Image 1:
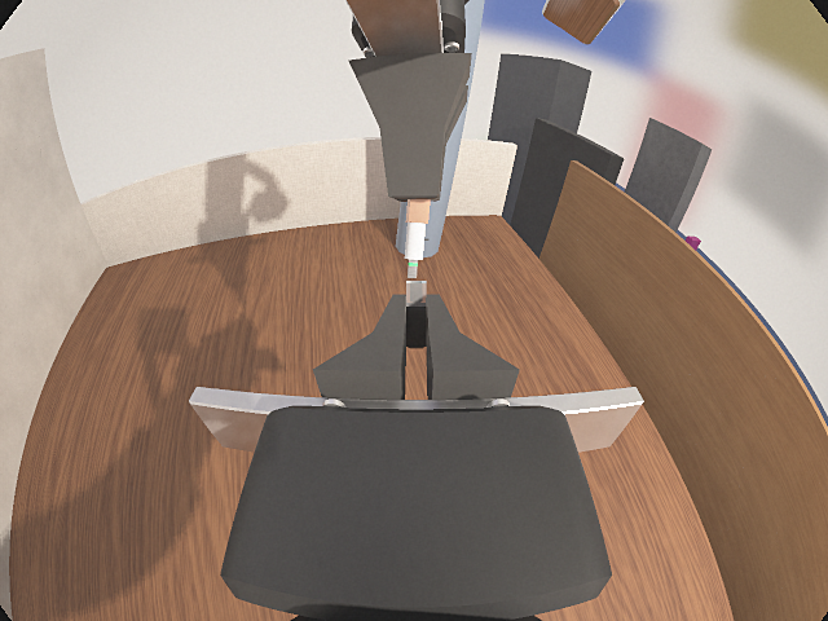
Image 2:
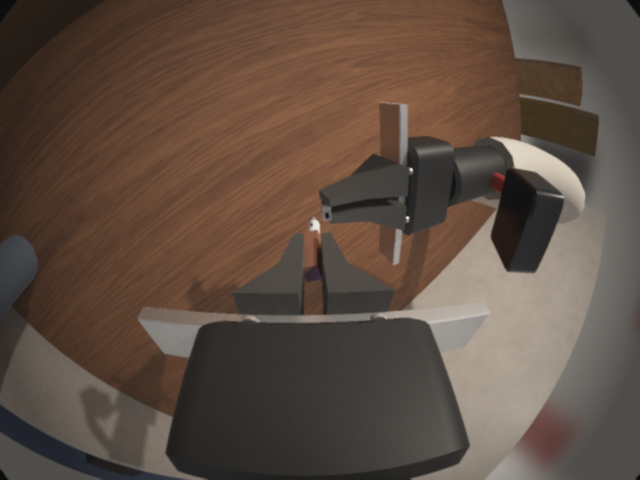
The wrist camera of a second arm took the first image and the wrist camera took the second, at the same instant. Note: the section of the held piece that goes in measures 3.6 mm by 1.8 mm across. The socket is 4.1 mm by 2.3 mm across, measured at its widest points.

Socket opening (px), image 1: [416, 282]
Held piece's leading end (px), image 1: [411, 277]
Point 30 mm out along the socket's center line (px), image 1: [416, 194]
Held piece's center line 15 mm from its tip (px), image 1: [415, 237]
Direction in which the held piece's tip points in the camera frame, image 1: [-0.09, 0.96, 0.27]
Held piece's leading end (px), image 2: [314, 219]
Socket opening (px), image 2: [327, 215]
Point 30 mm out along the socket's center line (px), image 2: [330, 247]
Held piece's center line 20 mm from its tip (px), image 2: [313, 236]
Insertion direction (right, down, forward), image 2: [-0.03, -0.58, 0.81]
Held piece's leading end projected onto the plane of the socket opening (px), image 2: [314, 219]
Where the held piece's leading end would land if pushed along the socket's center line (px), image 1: [411, 278]

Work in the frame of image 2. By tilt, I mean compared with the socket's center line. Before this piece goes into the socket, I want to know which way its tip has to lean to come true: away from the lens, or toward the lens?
Toward the lens

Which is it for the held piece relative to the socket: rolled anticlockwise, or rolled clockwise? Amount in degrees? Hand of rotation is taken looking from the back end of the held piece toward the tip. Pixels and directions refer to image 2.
Can't tell exactly from this view: somewhere between 8 degrees clockwise and 29 degrees anticlockwise. A closer look or another angle would help.

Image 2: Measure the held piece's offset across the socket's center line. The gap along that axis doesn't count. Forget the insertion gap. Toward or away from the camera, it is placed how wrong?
Too far away from the camera

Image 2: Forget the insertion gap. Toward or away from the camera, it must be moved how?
Toward the camera

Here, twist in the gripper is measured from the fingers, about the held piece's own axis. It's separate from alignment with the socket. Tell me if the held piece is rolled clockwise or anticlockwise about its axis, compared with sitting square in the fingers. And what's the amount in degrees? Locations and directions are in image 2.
Unclear from this view: probably between 12 degrees anticlockwise and 48 degrees anticlockwise. I'd look again from closer, or from another side.

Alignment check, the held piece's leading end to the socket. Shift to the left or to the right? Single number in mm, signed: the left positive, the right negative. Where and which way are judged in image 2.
-7.1

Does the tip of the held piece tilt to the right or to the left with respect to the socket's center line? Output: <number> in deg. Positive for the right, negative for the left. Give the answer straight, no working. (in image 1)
-5

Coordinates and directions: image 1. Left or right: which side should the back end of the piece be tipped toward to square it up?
Left
